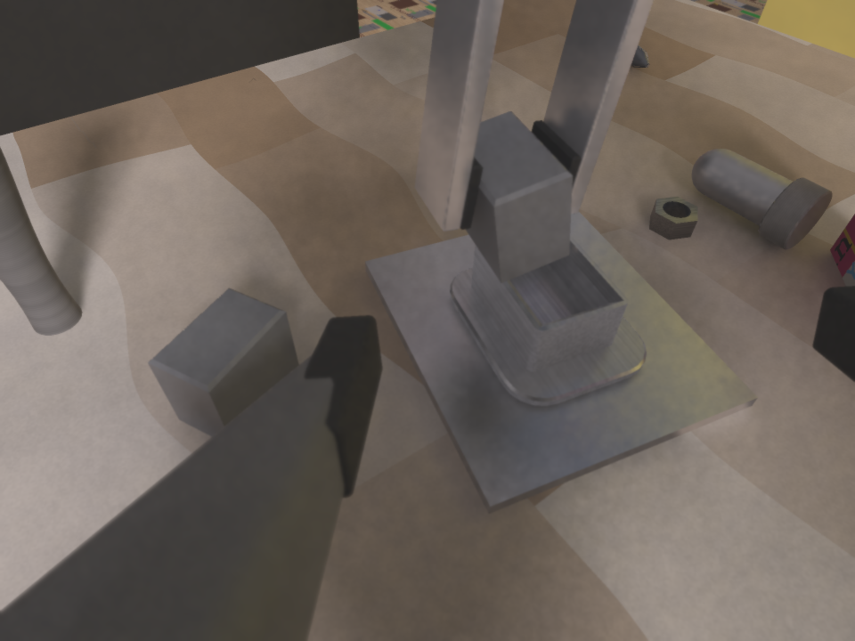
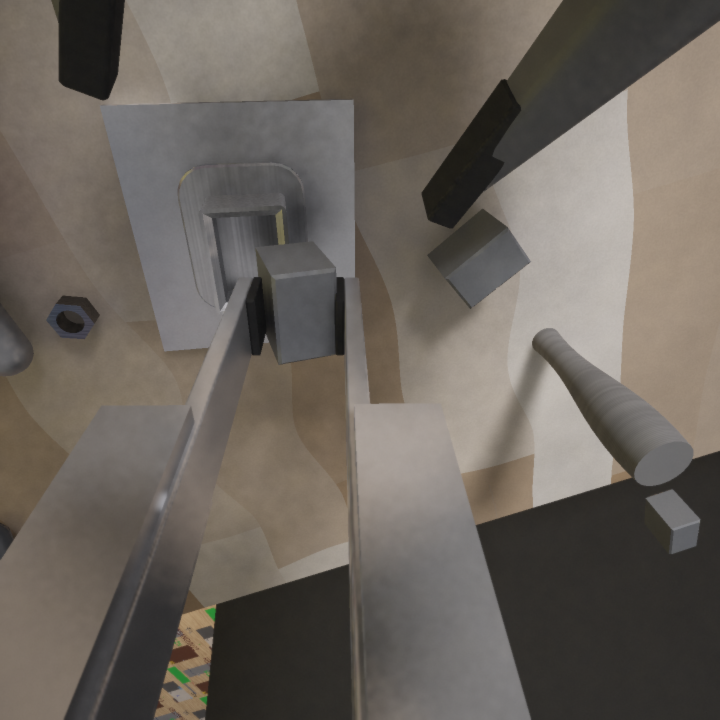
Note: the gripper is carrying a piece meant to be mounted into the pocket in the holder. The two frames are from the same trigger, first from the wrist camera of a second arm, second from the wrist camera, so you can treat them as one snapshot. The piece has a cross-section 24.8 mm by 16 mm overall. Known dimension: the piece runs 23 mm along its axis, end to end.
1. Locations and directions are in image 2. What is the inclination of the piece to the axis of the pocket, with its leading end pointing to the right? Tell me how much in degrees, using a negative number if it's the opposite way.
-11.0
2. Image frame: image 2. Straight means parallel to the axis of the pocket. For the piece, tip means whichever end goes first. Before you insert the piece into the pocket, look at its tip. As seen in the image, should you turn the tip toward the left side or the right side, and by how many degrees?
The right side, 11.0 degrees
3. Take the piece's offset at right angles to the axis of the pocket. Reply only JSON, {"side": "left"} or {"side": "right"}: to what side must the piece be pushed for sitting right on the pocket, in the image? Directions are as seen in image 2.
{"side": "left"}
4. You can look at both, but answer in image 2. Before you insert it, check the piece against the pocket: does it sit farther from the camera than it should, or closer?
Farther
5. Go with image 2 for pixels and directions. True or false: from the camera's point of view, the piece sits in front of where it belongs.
False
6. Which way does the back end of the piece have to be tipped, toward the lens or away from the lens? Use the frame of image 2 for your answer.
Away from the lens
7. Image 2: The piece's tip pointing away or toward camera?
away
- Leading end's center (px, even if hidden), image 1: (509, 235)
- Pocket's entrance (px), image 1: (548, 270)
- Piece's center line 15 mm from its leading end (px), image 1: (505, 183)
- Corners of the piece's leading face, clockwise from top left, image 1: (459, 217), (514, 195), (563, 256), (503, 281)
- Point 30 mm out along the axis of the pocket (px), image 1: (572, 161)
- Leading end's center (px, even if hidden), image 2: (286, 285)
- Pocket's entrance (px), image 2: (249, 262)
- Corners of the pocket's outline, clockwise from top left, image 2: (211, 220), (275, 216), (283, 300), (225, 305)
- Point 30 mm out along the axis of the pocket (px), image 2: (245, 307)
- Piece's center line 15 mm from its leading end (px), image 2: (299, 306)
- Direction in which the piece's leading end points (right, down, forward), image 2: [-0.34, -0.49, 0.80]
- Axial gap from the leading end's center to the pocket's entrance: 11.6 mm
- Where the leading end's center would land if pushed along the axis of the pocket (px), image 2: (285, 269)
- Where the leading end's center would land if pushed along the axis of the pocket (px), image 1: (503, 273)
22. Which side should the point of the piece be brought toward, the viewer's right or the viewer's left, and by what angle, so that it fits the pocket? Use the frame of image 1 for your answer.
The viewer's left, 8.5°
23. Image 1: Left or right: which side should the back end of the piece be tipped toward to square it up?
Right
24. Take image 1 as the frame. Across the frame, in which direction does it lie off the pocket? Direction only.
left
